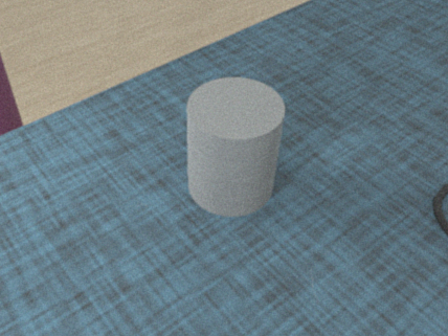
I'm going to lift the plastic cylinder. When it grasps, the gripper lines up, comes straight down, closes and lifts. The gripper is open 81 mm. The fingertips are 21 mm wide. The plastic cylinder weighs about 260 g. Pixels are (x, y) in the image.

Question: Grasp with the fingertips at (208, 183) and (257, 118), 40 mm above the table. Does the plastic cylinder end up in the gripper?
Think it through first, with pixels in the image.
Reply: Way in: clear.
The fingers overlap it by 40 mm from their tips.
Width at the pads: 67 mm
Once gripped, the pads press on it head-on.
Weight: about 260 g
Center of mass: (232, 147), 1 mm horizontally from the middle of where it's gripped
The pads can hold that.
Answer: Yes.
